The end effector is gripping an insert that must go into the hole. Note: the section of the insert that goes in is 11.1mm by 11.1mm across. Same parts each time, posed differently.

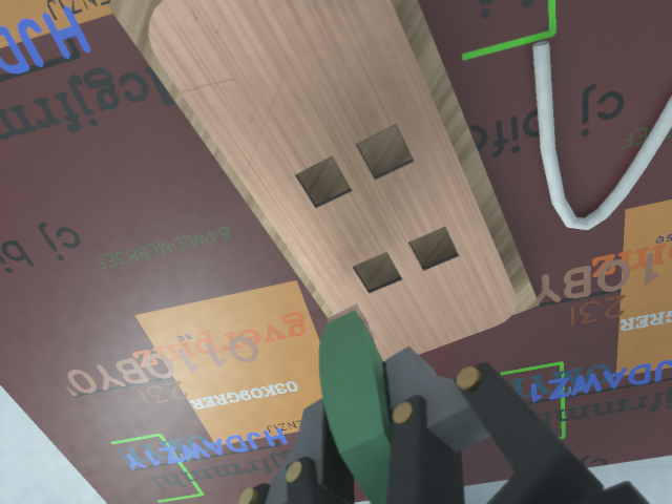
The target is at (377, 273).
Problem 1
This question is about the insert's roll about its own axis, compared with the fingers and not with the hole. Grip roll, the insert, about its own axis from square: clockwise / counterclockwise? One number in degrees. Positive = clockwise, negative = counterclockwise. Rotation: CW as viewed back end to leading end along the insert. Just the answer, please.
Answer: 13

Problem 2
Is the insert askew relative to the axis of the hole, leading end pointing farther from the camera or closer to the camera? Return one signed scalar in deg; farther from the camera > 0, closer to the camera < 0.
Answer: 17

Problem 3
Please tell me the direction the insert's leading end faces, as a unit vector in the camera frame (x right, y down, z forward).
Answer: [-0.06, -0.27, 0.96]

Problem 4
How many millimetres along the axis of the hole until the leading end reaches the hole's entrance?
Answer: 16.4 mm

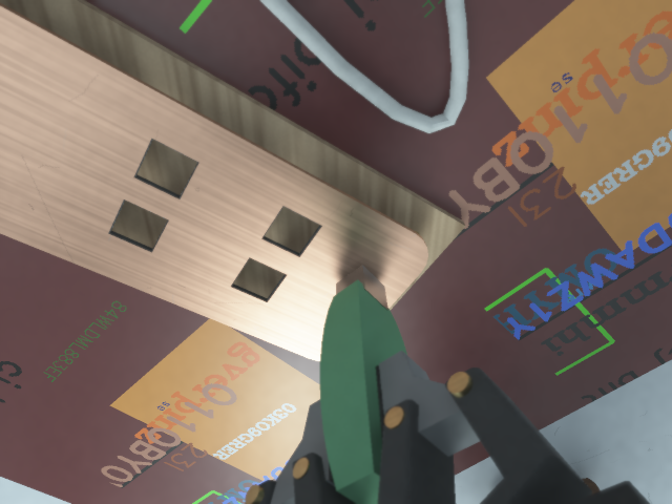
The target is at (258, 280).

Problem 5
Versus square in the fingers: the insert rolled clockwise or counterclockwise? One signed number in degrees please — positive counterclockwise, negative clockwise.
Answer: 0

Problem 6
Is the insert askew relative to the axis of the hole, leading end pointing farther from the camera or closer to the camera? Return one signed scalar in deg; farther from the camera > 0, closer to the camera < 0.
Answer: 1

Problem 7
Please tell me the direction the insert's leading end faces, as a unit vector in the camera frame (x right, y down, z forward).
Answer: [-0.01, -0.56, 0.83]

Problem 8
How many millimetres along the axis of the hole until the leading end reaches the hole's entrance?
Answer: 1.1 mm

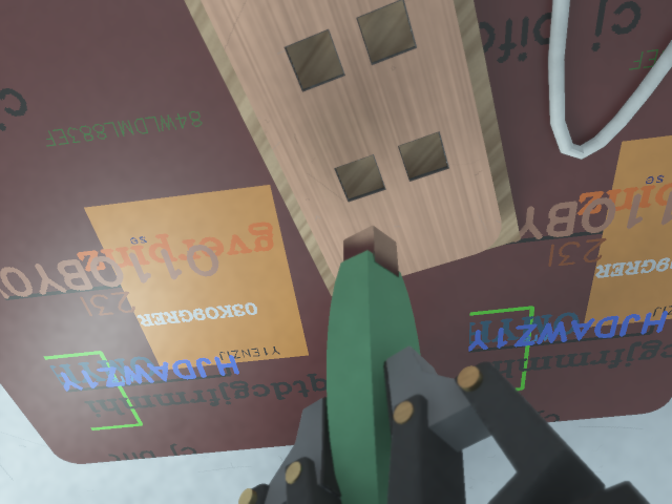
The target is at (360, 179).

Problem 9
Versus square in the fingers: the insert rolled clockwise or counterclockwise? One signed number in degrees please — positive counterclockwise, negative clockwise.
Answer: 3

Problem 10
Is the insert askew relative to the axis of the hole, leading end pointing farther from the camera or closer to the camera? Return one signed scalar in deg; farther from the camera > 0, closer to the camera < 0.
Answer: -22

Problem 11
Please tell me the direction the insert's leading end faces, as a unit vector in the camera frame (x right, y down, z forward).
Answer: [0.00, -0.84, 0.55]

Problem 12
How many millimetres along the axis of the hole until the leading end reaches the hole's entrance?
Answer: 23.3 mm

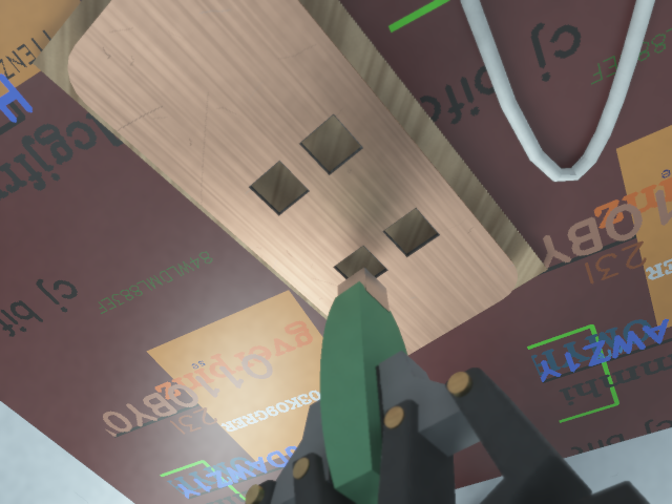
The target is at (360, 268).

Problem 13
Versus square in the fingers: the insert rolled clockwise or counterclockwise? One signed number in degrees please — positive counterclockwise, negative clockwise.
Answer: 0

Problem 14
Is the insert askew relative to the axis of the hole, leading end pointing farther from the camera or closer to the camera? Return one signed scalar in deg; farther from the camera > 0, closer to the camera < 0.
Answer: 0

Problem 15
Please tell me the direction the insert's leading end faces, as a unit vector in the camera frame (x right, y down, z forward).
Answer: [0.00, -0.54, 0.84]

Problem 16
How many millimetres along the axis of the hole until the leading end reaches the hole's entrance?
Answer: 9.8 mm

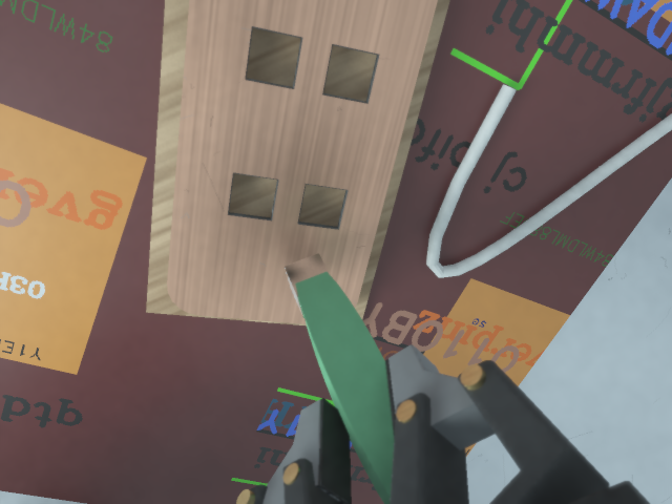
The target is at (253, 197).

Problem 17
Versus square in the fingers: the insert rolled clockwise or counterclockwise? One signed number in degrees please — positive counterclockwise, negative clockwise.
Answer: -33

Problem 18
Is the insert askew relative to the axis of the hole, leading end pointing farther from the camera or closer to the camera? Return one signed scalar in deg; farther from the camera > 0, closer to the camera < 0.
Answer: -20

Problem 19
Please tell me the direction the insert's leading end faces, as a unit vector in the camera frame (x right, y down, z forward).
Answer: [-0.37, -0.68, 0.63]

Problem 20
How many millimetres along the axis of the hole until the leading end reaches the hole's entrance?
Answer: 7.9 mm
